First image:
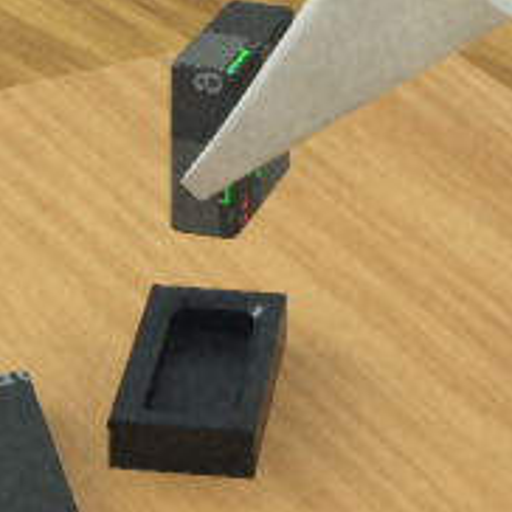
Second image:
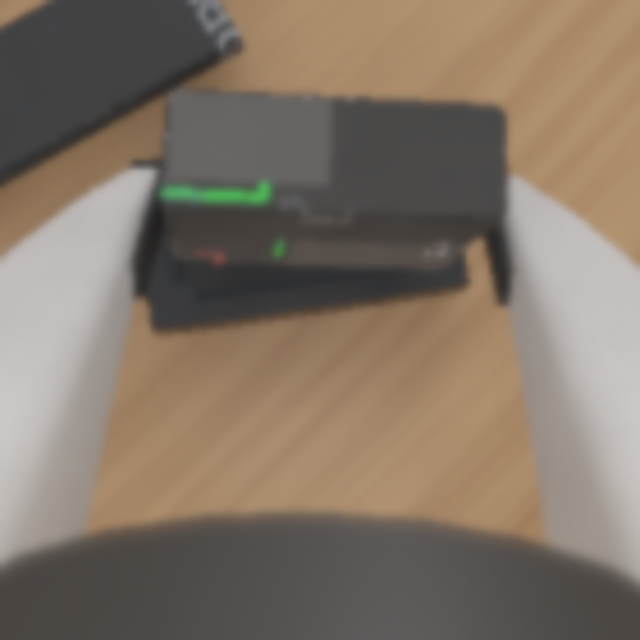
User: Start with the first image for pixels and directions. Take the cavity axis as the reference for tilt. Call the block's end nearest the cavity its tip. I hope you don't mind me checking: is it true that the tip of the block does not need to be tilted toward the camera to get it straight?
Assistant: Yes
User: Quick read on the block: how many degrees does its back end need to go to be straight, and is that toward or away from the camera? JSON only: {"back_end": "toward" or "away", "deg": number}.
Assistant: {"back_end": "toward", "deg": 4}
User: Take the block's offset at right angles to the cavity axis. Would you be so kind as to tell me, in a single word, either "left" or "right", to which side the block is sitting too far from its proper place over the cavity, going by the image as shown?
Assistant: right
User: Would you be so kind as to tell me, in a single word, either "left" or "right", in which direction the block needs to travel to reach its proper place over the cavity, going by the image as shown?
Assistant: left
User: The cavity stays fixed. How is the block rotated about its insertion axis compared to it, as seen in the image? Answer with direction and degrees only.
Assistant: clockwise 10 degrees
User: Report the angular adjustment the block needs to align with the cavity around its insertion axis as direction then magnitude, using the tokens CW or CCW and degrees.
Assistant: CCW 10
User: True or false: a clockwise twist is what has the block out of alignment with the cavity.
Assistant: True
